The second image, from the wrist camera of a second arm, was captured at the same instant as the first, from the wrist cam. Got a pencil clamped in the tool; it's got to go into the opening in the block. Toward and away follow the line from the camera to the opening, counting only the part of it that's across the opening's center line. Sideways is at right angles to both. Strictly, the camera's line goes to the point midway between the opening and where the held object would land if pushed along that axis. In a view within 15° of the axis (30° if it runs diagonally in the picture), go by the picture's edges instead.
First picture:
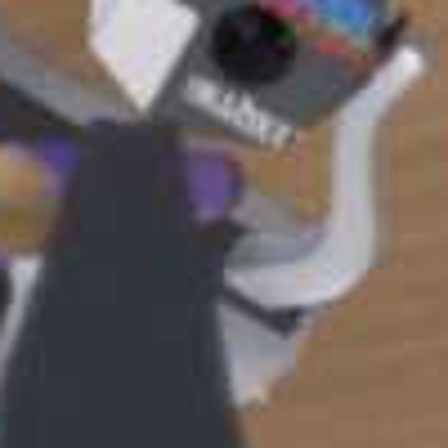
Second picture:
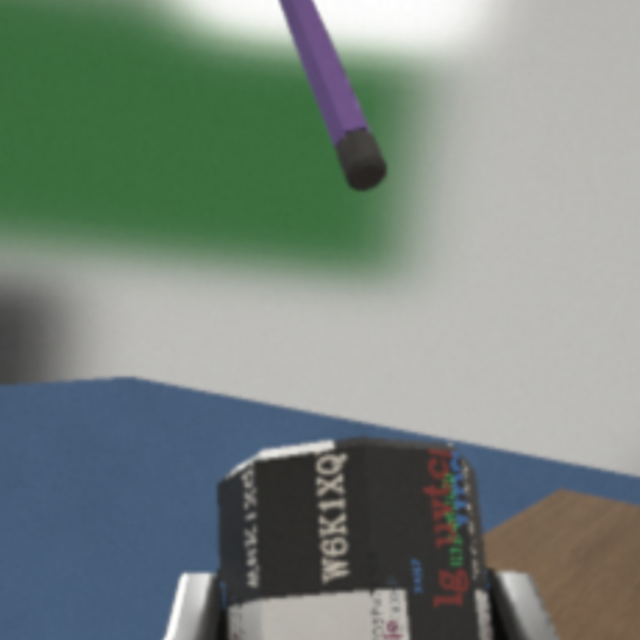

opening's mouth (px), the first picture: (253, 46)
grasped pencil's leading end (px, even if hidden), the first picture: (213, 183)
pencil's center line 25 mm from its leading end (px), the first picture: (174, 187)
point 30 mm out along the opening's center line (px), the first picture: (224, 107)
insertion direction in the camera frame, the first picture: [0.02, -0.27, 0.96]
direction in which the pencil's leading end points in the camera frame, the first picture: [0.02, 0.05, 1.00]
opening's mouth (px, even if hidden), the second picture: (376, 462)
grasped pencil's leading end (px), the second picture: (368, 177)
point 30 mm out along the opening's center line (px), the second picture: (363, 300)
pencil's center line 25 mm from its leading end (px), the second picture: (334, 94)
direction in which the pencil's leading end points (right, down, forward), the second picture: [0.23, 0.84, -0.49]
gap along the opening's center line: 54.8 mm
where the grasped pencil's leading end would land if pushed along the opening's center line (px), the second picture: (392, 461)
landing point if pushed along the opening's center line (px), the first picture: (268, 57)
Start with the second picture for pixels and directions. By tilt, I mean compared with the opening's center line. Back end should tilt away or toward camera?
toward
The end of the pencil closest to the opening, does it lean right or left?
It leans right.
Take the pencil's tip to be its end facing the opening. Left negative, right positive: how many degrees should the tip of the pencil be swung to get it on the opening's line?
-12°
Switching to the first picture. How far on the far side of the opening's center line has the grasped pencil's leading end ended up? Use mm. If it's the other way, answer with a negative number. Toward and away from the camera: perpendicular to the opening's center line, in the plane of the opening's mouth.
0.5
